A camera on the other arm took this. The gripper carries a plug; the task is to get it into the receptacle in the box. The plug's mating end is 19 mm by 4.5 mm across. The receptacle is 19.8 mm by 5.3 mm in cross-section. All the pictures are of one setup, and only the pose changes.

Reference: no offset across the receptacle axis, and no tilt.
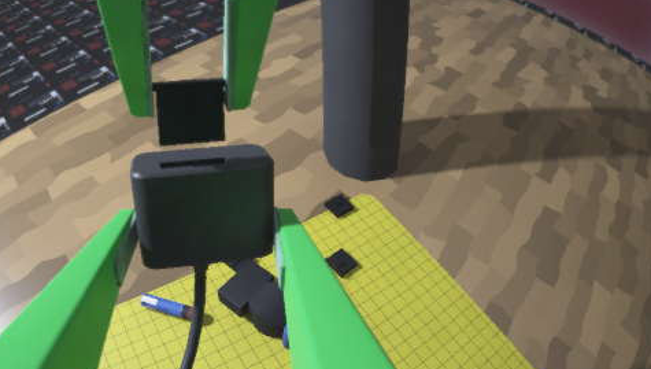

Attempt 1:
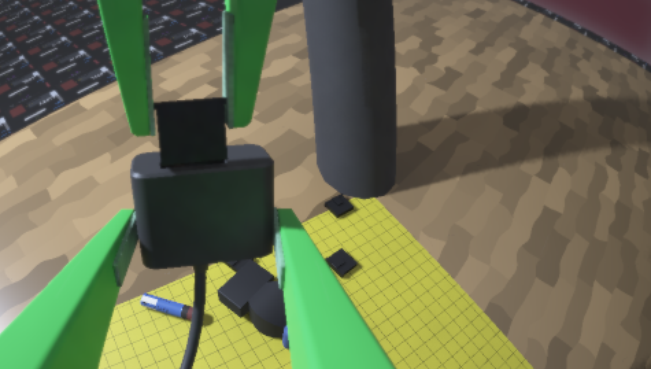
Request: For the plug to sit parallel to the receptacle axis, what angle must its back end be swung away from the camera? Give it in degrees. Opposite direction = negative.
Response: -10
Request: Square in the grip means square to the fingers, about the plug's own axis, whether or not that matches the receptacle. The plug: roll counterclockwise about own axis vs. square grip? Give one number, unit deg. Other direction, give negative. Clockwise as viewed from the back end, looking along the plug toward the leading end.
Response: 0
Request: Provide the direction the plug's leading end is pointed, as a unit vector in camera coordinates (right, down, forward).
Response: [0.06, 0.98, 0.17]

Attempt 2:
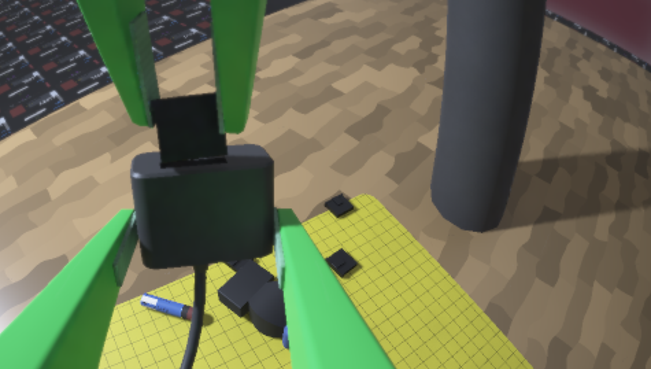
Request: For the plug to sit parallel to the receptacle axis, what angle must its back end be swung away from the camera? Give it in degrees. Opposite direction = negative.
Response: -7
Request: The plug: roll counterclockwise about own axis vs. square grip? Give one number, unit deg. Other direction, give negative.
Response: +22
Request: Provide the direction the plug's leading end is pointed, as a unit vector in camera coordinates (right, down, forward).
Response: [0.09, 0.97, 0.22]

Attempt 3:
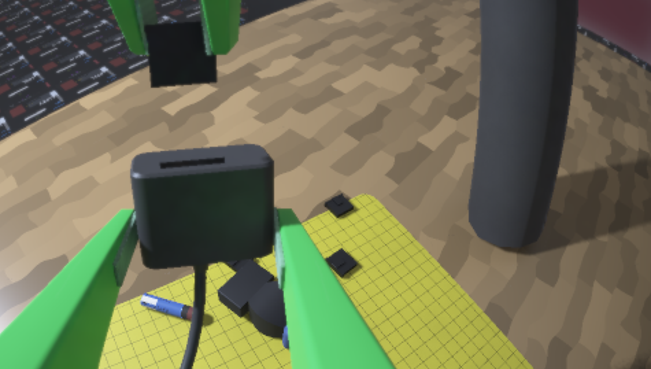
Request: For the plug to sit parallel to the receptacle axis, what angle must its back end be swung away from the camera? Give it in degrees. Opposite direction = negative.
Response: -2
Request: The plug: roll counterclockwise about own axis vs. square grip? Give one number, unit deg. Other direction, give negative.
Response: +32
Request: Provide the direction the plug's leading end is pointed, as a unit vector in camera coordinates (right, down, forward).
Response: [0.04, 0.95, 0.31]

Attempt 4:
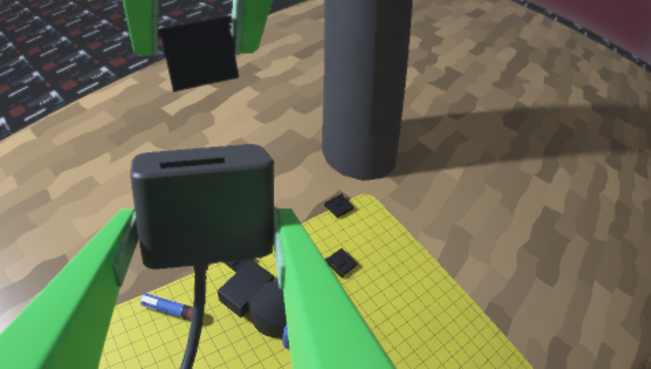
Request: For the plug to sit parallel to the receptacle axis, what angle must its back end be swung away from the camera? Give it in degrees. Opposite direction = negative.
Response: +1
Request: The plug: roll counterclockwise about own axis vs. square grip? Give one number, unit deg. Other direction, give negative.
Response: 0
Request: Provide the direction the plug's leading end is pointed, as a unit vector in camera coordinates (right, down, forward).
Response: [0.17, 0.92, 0.36]

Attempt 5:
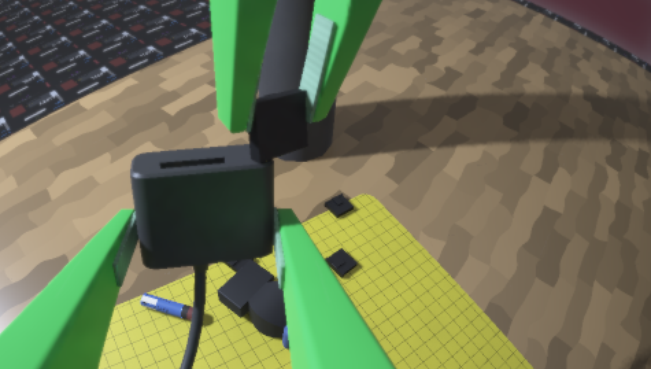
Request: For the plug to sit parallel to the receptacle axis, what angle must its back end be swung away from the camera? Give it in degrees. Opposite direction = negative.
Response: +1
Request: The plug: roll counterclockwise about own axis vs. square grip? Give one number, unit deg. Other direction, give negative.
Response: +6
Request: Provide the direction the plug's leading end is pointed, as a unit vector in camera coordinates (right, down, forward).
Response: [0.10, 0.93, 0.34]

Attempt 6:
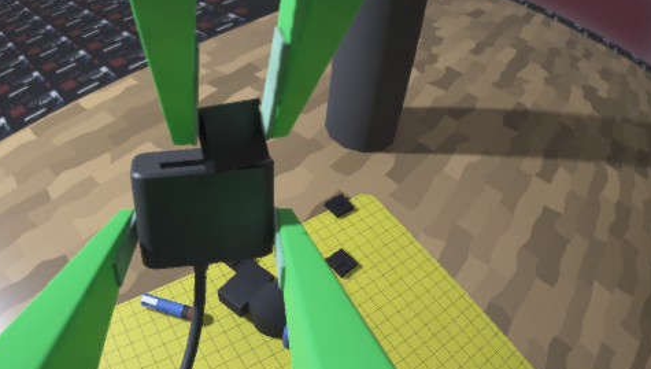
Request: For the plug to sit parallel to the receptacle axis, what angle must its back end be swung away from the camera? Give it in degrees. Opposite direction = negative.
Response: -16
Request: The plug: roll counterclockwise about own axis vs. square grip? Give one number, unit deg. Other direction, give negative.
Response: +26
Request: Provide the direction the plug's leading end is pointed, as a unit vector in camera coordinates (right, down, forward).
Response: [0.21, 0.98, 0.07]

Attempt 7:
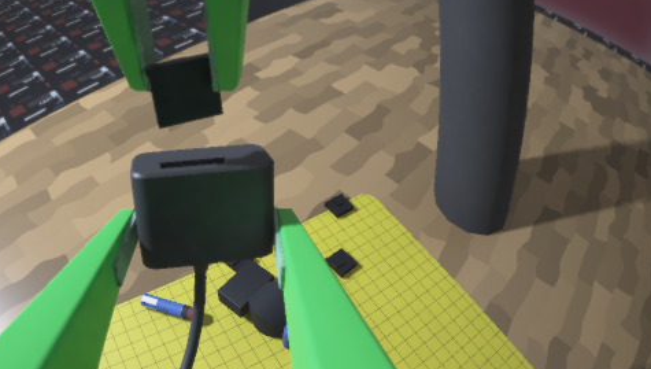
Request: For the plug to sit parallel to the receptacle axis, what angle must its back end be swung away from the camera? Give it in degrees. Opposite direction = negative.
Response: +6
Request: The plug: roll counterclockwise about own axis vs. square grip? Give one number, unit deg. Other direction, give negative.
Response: +29
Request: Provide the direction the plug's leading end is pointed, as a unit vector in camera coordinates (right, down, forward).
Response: [0.12, 0.89, 0.45]
